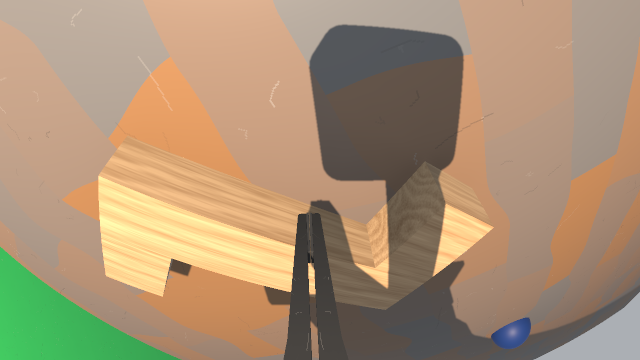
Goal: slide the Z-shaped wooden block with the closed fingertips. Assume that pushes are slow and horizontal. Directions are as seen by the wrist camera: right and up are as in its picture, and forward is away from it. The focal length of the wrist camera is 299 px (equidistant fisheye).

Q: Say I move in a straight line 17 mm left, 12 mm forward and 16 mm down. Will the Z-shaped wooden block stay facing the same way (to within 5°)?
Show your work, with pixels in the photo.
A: The push goes from (309, 218) to (262, 256).
In the photo, it goes mostly left.
The center of mass is at (273, 242). Projected to the push's height, it's at (272, 253).
The push's line passes through the center of mass.
Pushing left, through the center of mass, slides it with almost no turn.
Answer: Yes

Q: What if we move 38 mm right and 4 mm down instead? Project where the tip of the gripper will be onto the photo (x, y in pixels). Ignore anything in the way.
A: (427, 228)

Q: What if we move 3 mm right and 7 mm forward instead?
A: (317, 215)

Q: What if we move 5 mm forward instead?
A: (309, 216)
